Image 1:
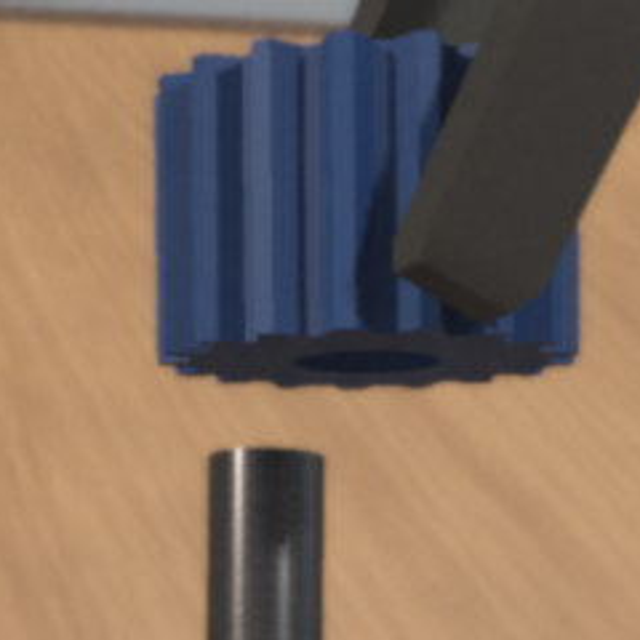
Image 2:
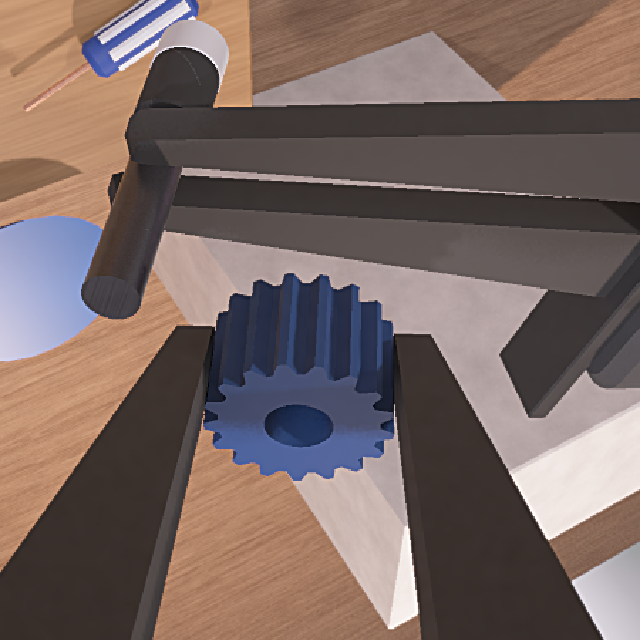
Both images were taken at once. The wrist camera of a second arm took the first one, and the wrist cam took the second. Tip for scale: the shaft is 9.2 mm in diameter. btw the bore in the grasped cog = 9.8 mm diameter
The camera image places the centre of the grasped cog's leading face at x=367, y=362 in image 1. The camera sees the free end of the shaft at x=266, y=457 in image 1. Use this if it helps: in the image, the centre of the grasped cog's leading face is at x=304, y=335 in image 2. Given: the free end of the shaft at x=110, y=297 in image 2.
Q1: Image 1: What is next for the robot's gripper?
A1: Swing the grasped cog's rear end 4.1° further from the camera, pivoting on its leading end. Shift the grasped cog 7.1 mm to the left and 28.9 mm further from the camera. Then slide it straight on.
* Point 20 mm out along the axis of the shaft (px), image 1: x=267, y=201
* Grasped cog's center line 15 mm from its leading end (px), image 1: x=365, y=124
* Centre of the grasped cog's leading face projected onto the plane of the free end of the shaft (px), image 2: x=305, y=330
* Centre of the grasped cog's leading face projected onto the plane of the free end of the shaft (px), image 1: x=367, y=379
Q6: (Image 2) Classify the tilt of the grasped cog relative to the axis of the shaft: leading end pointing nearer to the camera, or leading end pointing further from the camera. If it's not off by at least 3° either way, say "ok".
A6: ok
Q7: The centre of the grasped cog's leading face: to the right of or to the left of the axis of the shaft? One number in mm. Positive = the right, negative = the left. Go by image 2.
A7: +29.6
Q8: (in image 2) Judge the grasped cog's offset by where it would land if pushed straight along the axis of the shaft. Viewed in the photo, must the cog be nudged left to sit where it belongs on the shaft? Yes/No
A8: Yes
